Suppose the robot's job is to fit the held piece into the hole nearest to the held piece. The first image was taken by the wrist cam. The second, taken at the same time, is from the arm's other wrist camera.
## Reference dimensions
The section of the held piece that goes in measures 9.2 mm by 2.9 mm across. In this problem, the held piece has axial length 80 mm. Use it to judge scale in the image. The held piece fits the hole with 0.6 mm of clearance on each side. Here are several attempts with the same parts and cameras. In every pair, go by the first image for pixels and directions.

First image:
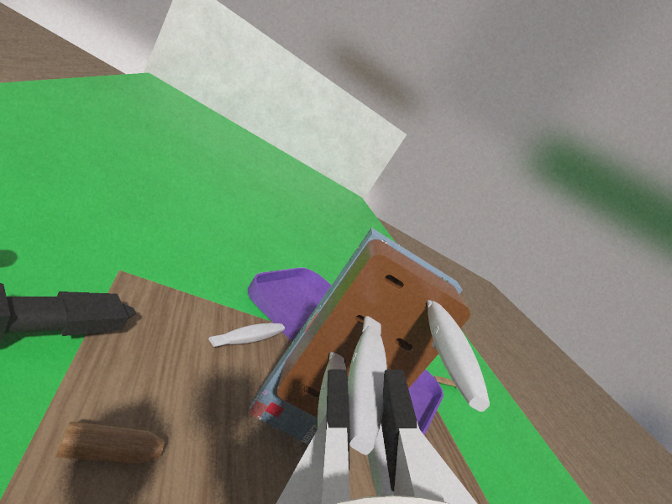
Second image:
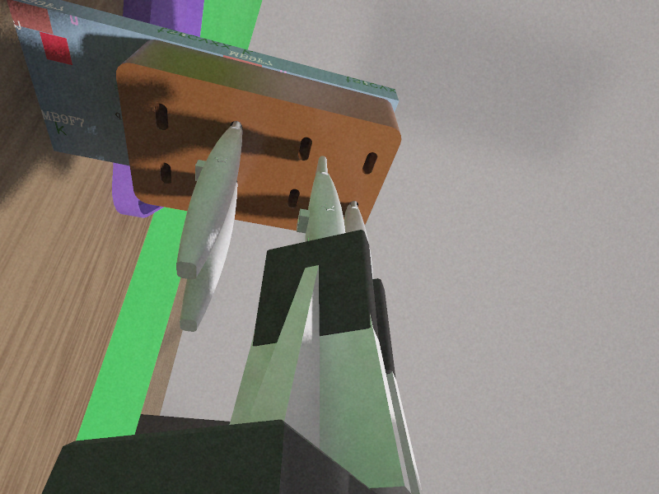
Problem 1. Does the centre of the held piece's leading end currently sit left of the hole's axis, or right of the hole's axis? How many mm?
Right, 4.2 mm
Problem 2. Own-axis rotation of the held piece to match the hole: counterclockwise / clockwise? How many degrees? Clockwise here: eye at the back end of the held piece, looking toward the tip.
Clockwise, 2°
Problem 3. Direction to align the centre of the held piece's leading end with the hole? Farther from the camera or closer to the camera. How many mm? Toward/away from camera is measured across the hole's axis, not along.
Farther, 5.2 mm
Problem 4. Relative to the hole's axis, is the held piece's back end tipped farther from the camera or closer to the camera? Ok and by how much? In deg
Closer, 4°
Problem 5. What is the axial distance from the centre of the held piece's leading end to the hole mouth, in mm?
9.8 mm

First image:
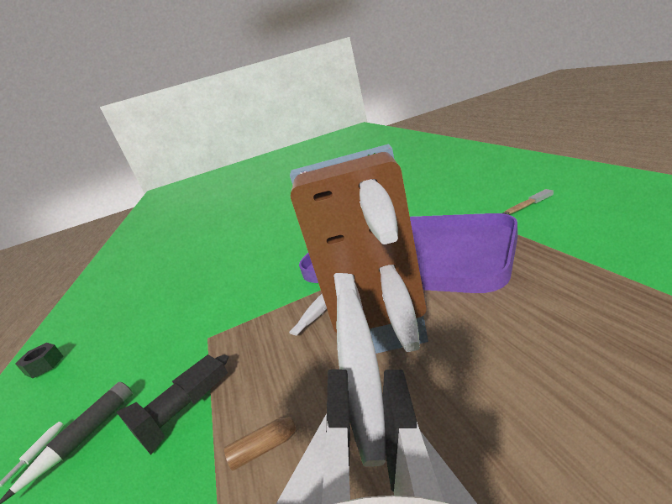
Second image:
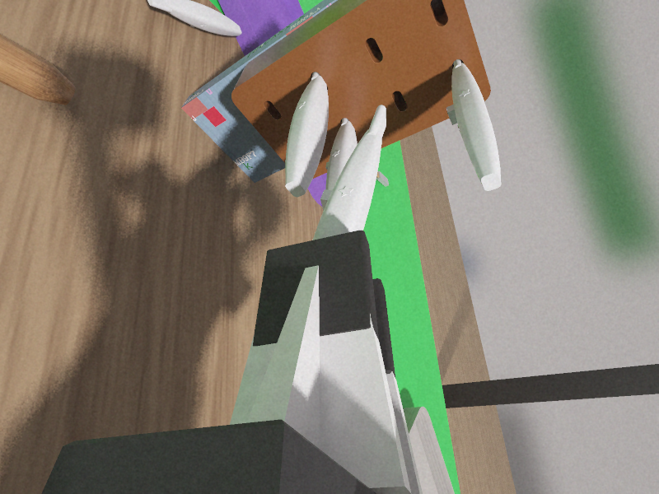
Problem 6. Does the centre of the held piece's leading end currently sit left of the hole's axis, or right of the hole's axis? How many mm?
Right, 2.6 mm
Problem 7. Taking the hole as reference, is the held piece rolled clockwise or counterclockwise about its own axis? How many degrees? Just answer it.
Clockwise, 26°
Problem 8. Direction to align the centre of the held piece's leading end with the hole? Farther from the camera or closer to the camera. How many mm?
Farther, 2.7 mm
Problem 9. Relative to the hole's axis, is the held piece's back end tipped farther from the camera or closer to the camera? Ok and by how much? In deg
Farther, 15°
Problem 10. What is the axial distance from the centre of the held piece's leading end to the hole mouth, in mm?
46.0 mm

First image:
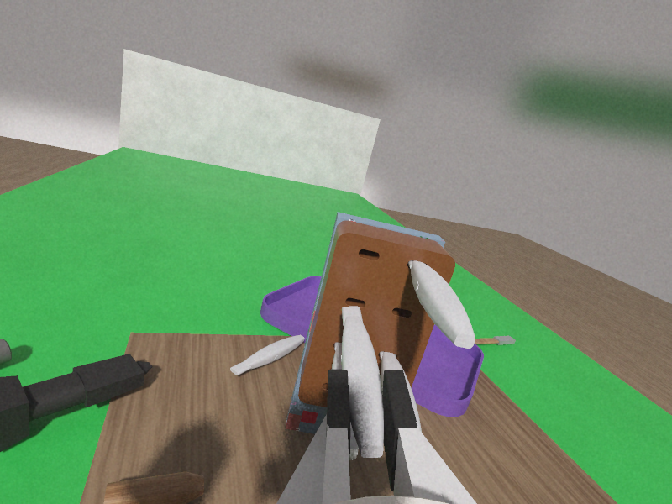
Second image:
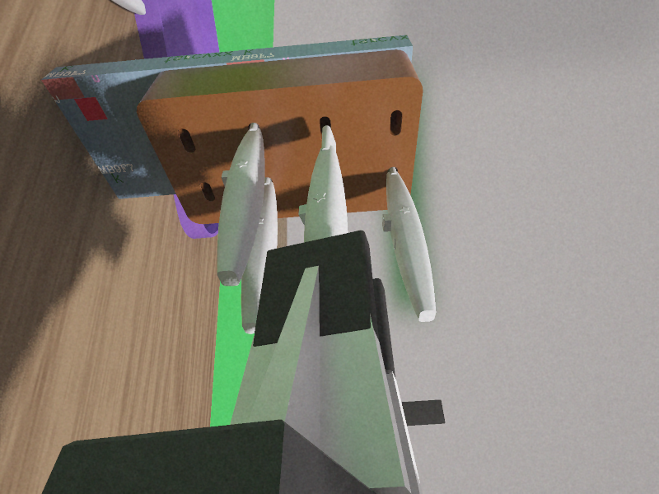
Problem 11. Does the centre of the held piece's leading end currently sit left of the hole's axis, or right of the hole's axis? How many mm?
Left, 2.7 mm
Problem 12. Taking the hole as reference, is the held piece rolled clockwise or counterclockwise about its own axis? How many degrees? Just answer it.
Counterclockwise, 13°
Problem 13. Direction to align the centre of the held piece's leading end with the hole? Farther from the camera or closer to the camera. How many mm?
Farther, 2.5 mm
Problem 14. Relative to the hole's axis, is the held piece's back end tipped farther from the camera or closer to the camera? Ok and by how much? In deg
Farther, 4°
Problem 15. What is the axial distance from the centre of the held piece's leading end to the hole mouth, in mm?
10.7 mm

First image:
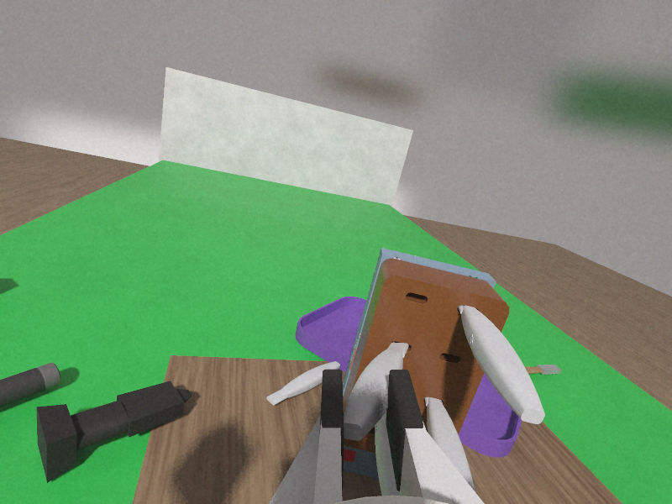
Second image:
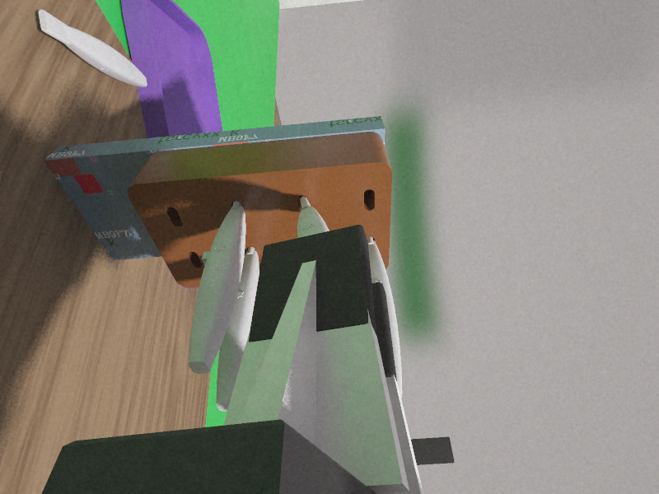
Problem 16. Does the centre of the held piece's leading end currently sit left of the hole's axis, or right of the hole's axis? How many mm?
Left, 0.6 mm
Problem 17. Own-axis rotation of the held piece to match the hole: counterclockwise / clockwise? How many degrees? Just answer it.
Clockwise, 19°
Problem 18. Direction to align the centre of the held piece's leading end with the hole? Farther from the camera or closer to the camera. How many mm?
Farther, 2.1 mm
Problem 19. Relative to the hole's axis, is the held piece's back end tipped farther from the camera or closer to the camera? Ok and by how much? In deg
Closer, 16°
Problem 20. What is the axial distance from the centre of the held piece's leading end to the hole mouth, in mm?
2.0 mm

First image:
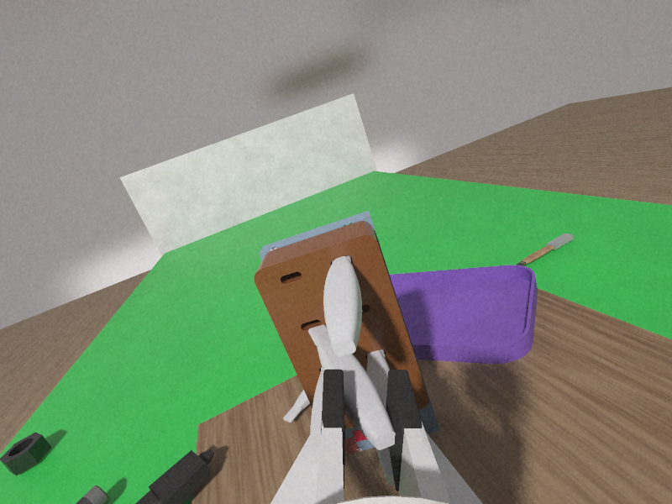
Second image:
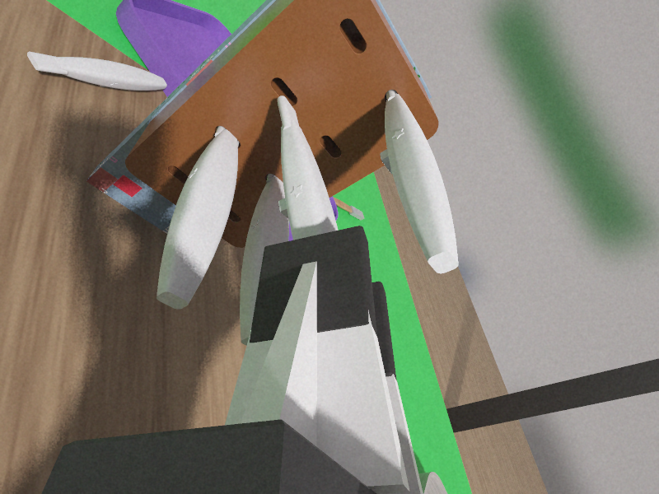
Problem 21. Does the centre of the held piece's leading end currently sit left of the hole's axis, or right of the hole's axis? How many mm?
Right, 3.2 mm
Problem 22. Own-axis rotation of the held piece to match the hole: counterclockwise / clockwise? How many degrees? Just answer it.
Counterclockwise, 11°
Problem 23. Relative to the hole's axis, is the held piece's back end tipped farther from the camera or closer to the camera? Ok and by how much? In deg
Closer, 9°
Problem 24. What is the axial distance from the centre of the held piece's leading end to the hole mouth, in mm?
2.7 mm

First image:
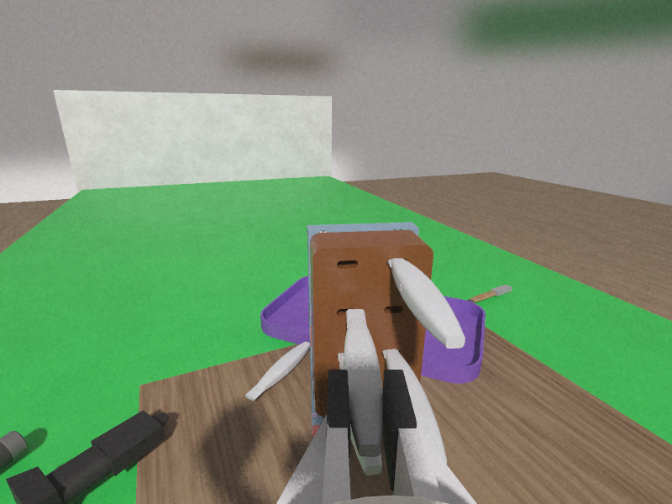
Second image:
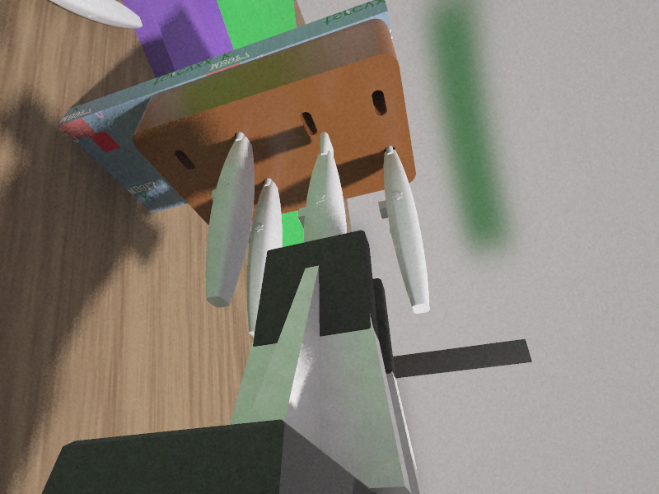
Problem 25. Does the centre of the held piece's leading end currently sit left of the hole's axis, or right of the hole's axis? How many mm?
Right, 4.3 mm
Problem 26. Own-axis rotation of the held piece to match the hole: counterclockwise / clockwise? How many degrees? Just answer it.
0°
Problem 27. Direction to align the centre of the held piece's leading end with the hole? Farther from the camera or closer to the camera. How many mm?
Farther, 5.1 mm
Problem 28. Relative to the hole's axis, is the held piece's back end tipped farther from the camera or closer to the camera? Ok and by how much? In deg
Closer, 2°
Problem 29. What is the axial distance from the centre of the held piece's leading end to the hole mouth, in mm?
10.0 mm
